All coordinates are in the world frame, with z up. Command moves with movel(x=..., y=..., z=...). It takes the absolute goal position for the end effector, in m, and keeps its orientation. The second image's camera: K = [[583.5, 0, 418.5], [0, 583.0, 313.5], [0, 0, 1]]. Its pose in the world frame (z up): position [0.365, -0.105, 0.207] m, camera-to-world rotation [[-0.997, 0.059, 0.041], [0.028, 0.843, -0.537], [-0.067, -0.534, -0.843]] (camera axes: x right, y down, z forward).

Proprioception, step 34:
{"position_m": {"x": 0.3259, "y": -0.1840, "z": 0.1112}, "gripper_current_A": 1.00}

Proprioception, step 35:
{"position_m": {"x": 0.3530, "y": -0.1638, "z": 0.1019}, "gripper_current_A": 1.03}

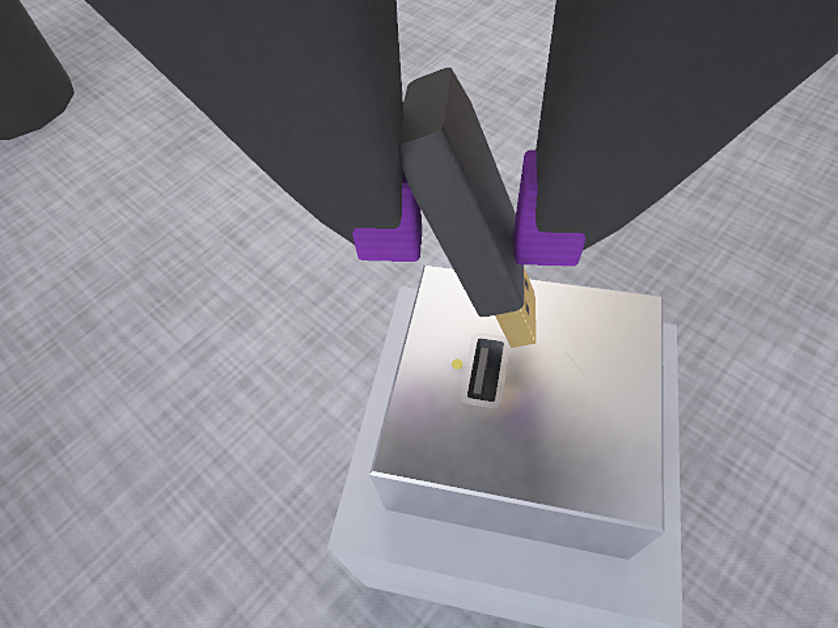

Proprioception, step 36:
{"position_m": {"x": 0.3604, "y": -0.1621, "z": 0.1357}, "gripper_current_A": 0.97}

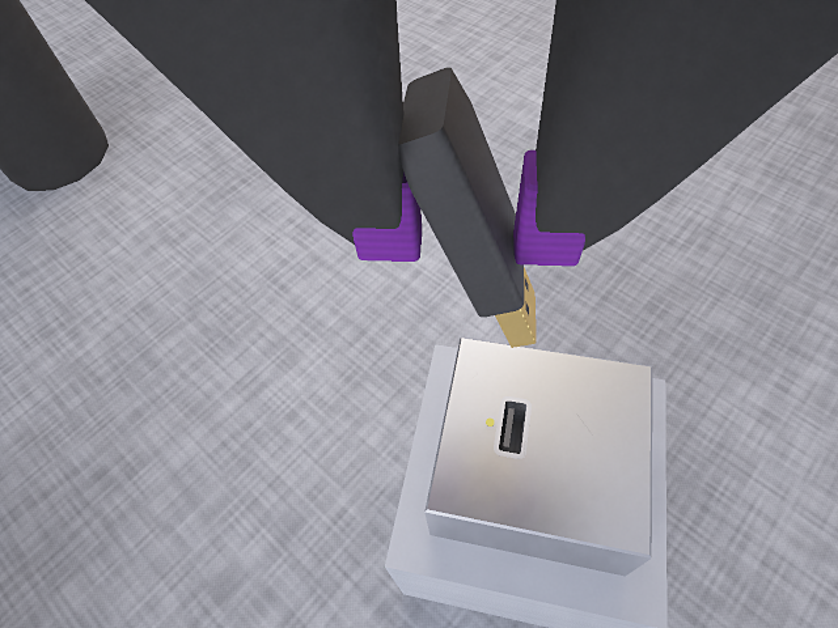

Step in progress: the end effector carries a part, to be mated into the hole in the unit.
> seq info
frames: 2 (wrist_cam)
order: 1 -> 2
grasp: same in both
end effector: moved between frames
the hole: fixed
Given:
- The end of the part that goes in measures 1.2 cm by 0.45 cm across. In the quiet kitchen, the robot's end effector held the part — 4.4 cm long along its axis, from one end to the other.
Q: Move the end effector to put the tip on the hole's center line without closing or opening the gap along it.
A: movel(x=0.3598, y=-0.1586, z=0.1357)
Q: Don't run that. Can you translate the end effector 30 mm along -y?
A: movel(x=0.3604, y=-0.1921, z=0.1357)
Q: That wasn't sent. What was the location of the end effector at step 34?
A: {"x": 0.3259, "y": -0.1840, "z": 0.1112}
